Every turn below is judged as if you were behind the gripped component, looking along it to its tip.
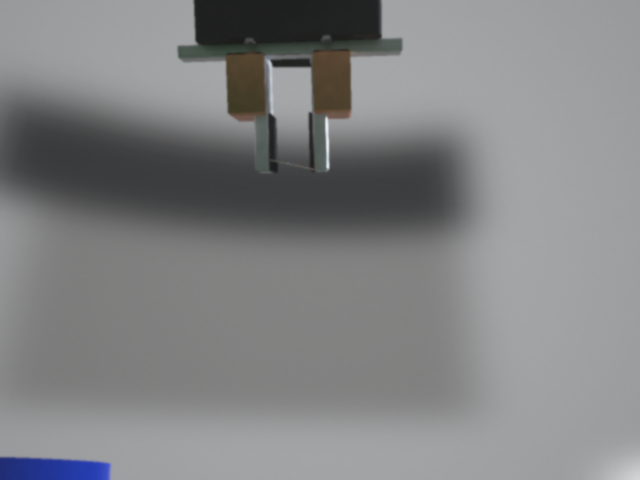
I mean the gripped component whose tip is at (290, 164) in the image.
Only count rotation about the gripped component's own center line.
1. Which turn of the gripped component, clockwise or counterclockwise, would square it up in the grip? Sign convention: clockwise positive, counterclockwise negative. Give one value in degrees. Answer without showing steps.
14

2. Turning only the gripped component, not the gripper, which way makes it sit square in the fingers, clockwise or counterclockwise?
Clockwise
